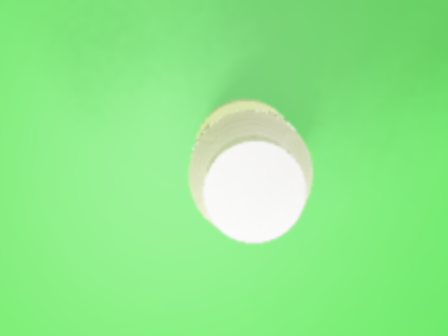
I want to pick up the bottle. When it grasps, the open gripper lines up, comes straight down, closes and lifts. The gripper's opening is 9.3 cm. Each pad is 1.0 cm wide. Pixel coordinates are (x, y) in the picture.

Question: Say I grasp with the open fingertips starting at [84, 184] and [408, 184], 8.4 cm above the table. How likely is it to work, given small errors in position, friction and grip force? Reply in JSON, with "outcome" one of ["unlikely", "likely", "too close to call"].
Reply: {"outcome": "likely"}
